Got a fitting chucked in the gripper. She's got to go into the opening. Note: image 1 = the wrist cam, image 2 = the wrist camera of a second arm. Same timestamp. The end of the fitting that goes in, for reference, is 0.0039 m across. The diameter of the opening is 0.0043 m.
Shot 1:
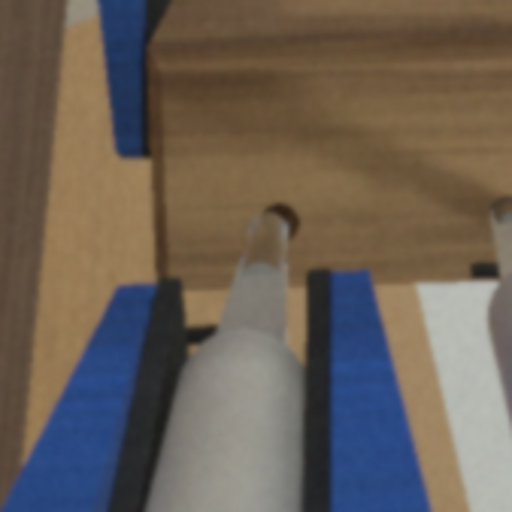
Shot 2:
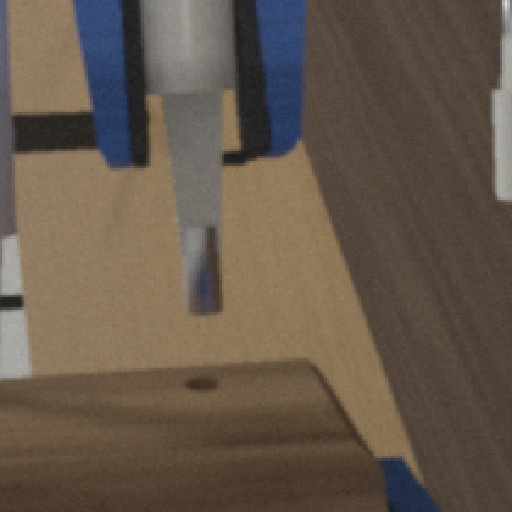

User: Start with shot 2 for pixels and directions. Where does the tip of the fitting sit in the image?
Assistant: (204, 310)
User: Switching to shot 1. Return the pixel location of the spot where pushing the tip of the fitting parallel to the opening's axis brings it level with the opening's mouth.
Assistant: (273, 187)
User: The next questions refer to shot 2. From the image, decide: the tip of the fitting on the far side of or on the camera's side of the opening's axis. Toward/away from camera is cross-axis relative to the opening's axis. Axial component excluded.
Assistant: Camera's side
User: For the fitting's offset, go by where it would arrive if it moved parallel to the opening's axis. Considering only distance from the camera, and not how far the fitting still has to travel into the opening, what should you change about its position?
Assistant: Move it farther from the camera
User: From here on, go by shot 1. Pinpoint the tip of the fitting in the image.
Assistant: (268, 231)
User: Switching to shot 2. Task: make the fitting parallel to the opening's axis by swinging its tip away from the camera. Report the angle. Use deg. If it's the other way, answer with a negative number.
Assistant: -1
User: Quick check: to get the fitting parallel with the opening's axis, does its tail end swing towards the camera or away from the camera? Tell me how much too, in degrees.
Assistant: Away, 1 degree
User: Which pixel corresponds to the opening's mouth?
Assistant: (204, 383)
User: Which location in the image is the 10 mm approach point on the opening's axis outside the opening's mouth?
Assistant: (197, 287)
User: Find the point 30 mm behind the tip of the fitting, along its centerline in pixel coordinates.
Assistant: (187, 23)
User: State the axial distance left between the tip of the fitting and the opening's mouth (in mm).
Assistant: 8.5 mm
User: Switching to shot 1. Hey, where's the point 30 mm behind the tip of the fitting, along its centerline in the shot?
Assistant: (232, 474)
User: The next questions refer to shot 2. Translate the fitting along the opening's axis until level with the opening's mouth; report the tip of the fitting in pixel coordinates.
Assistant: (210, 396)
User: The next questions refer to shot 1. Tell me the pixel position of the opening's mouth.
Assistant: (279, 223)
